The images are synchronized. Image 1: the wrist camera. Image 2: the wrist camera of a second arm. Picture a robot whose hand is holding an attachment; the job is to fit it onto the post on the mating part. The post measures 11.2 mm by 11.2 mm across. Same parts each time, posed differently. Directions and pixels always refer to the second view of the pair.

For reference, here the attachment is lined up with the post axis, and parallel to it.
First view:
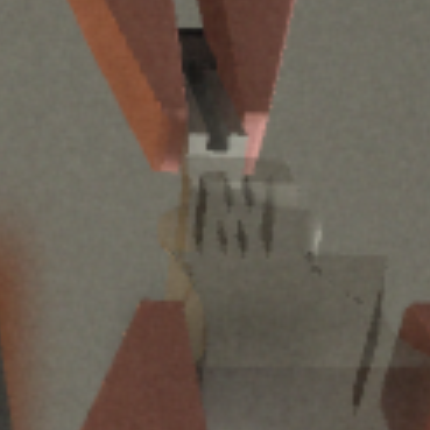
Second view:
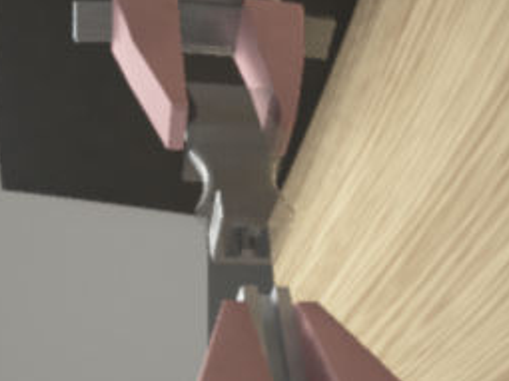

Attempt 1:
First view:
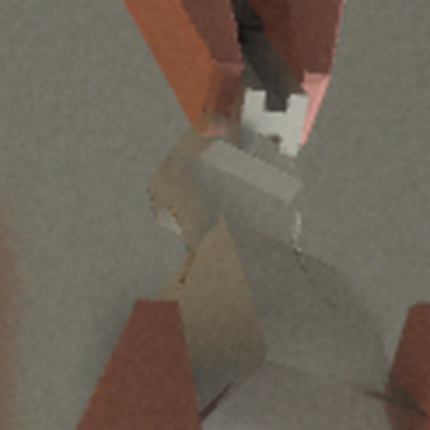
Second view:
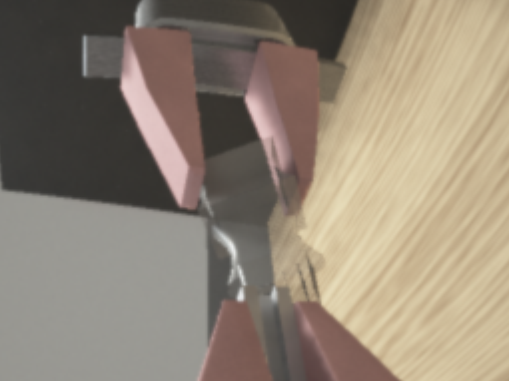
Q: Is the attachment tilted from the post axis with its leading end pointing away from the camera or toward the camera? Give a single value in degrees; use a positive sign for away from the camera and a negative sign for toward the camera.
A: -7

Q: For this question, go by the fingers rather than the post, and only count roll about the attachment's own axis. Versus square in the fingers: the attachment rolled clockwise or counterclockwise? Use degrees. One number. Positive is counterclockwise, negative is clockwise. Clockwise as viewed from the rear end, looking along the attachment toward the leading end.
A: -28

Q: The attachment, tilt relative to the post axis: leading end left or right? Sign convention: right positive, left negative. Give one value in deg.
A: +7
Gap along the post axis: 4 mm

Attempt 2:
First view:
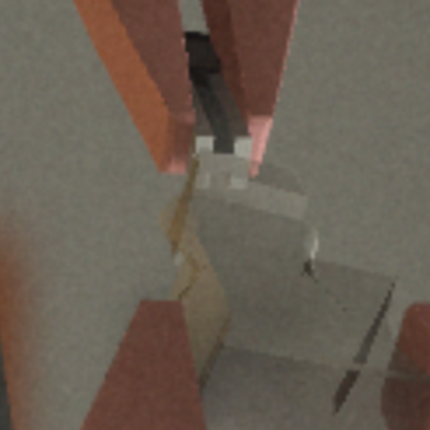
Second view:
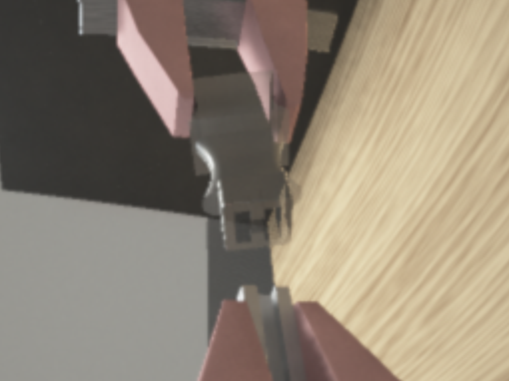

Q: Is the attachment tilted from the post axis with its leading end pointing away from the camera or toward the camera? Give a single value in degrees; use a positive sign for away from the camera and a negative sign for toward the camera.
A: 0

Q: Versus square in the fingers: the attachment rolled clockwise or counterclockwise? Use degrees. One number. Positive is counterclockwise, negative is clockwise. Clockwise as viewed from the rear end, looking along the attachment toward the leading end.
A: -13

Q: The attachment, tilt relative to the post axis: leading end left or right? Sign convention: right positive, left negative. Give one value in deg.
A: 0
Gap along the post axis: 22 mm

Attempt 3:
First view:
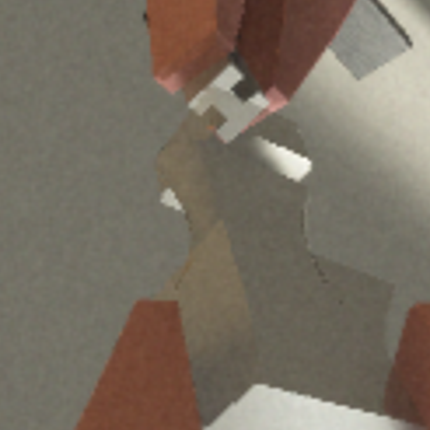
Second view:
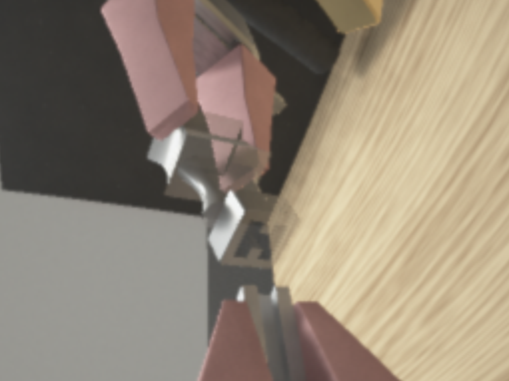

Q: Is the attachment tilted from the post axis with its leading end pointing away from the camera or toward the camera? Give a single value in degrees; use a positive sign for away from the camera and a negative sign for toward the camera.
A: -6

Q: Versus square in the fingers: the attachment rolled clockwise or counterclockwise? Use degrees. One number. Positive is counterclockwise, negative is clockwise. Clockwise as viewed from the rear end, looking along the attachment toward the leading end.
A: -25

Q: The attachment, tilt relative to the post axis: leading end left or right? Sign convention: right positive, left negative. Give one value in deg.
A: +15
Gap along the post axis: 20 mm
